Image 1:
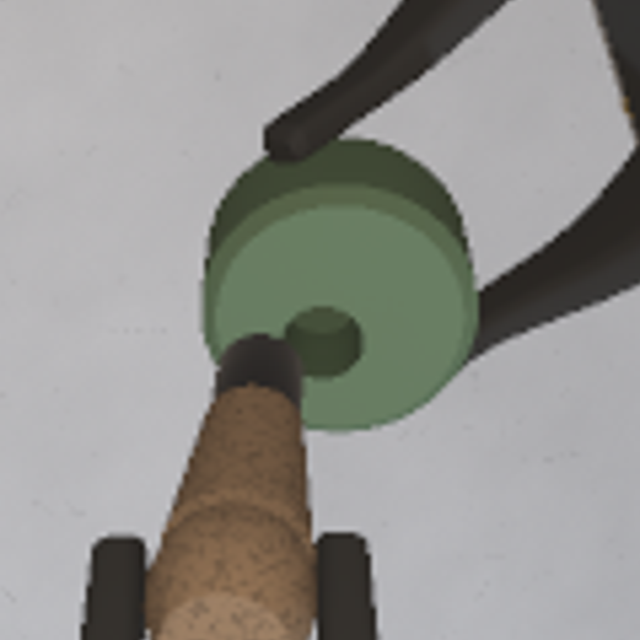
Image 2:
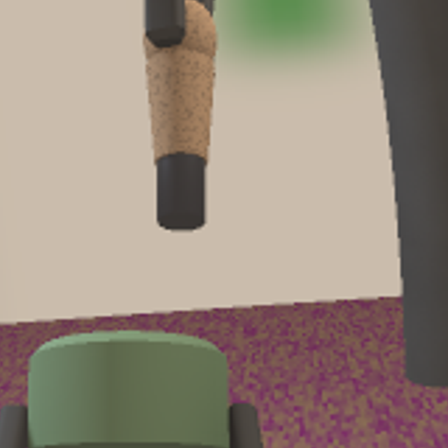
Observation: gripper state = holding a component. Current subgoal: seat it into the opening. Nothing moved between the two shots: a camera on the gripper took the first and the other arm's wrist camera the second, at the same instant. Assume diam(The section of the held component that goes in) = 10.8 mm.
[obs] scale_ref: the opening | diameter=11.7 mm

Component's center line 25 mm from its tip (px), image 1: (246, 479)

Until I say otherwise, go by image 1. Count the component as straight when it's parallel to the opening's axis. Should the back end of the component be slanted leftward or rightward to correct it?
It should be slanted rightward.

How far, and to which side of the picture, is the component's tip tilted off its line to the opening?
2.5° to the right
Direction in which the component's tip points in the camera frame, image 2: [-0.01, 0.97, -0.25]
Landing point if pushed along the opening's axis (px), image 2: (183, 356)
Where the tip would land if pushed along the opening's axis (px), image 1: (265, 267)
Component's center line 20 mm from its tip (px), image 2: (181, 140)
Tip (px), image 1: (261, 370)
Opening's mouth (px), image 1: (322, 343)

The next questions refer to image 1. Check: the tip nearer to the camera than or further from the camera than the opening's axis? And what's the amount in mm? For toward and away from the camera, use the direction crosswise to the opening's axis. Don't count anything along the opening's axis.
11.9 mm nearer

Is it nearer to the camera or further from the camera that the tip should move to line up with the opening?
Further
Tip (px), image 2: (181, 222)
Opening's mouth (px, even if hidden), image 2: (115, 353)
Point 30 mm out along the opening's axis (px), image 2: (116, 215)

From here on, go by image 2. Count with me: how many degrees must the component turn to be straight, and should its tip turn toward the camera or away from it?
2.3 degrees, away from the camera.

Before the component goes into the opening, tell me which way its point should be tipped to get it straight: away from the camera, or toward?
Away
